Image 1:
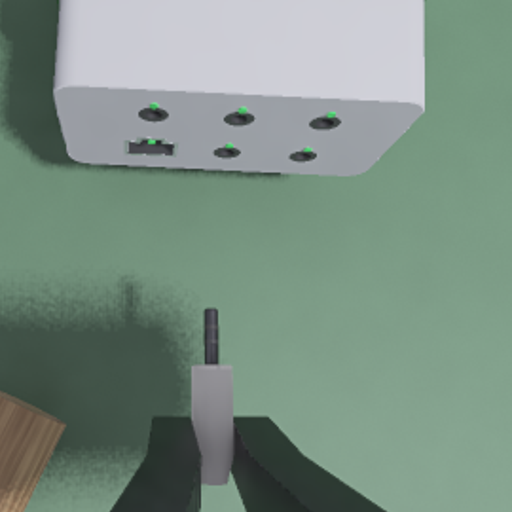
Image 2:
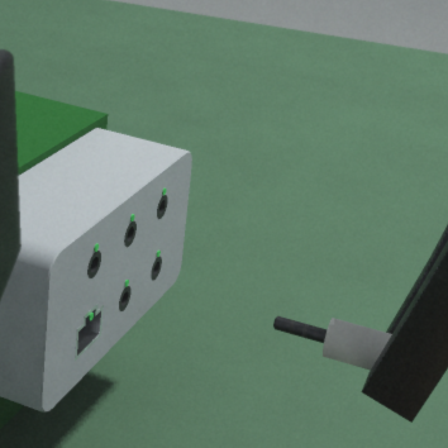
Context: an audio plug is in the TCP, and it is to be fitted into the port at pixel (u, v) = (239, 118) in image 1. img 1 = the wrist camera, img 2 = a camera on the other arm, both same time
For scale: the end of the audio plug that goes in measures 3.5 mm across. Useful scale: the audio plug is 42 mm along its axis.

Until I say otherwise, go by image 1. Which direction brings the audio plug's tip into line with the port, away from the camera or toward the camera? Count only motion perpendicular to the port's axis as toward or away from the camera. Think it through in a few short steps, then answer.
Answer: Image 1: tip at (211, 308), port at (239, 118)
Image 2: tip at (274, 322), port at (130, 233)
Let g be the gap along the axis, d the offset away from image 1's camera, and s the offset to the right in image 1
s ≈ -5.2 mm
In image 1 it looks 44.0 mm out along the axis: 0.9 g + 0.44 d + 0.01 s = 44.0
In image 2 it looks 11.2 mm across the axis (down is positive): 0.8 d - 0.6 s = 11.2
Solving: g = 44.0 mm, d = 10.1 mm
=> Toward
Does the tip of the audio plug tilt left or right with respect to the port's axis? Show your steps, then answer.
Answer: Tip at (211, 308)
30 mm back along its center line: (212, 433)
If it were straight, that would be at (206, 433)
The difference has a component of 6.2 px right
At about 4.25 px/mm, that's 6.2 / 4.25 = 1.5 mm
Its rear end leans asin(1.5 / 30) = 3° that way, so its tip points left
=> Left
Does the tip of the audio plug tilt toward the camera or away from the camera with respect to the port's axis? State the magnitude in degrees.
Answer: Toward, 1 deg
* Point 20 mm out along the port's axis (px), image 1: (236, 200)
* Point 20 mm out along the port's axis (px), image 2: (198, 253)
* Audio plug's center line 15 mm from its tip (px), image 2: (331, 338)
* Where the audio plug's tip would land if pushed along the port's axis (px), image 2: (120, 274)
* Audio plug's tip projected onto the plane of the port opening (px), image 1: (217, 137)
